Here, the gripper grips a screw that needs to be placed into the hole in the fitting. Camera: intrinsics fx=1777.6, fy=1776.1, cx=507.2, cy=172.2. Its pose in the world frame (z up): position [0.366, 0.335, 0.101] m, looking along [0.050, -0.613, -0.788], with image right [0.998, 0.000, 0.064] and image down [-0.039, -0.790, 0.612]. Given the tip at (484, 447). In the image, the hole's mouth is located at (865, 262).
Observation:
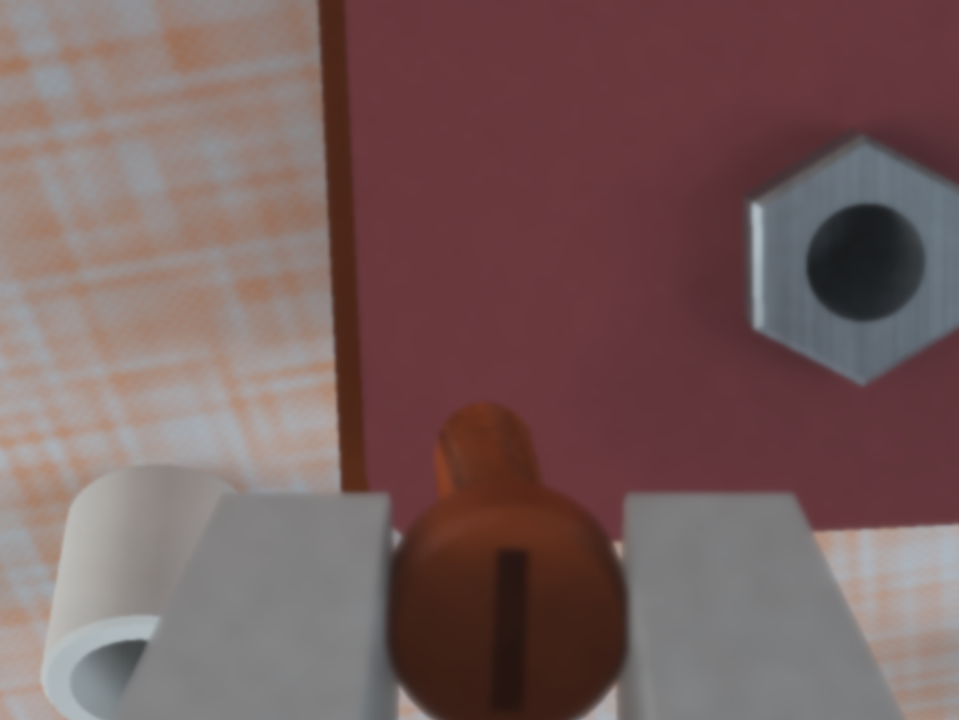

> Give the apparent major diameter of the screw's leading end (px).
97 px
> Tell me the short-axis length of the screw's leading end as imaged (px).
91 px
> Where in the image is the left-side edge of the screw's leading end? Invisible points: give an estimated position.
(435, 448)
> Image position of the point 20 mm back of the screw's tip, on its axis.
(506, 605)
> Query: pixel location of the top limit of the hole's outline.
(867, 203)
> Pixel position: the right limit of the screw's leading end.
(532, 446)
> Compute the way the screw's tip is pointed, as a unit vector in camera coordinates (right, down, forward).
[-0.06, -0.15, 0.99]
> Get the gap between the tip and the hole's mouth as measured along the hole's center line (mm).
4.1 mm
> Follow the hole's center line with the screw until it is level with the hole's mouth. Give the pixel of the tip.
(480, 424)
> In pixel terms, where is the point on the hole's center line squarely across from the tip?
(886, 278)
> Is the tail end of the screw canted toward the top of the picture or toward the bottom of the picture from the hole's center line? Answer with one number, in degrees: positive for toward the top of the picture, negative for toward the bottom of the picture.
-1
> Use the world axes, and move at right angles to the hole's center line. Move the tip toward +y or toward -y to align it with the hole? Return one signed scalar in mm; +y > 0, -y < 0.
6.8
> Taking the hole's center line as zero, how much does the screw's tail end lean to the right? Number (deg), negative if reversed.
0
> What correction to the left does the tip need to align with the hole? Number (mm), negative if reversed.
-20.2
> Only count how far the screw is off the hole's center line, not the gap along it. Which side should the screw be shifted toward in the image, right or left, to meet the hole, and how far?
Right, 20.2 mm
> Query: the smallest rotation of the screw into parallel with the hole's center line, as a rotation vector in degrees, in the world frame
[-1, 0, 0]
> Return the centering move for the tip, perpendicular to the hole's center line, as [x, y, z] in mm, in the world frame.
[20.4, 6.8, -3.8]
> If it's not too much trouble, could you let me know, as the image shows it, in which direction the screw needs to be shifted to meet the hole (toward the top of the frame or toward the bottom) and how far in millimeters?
Toward the top of the frame, 8.4 mm
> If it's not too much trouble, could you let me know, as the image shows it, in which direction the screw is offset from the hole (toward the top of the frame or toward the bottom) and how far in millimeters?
Toward the bottom of the frame, 8.4 mm
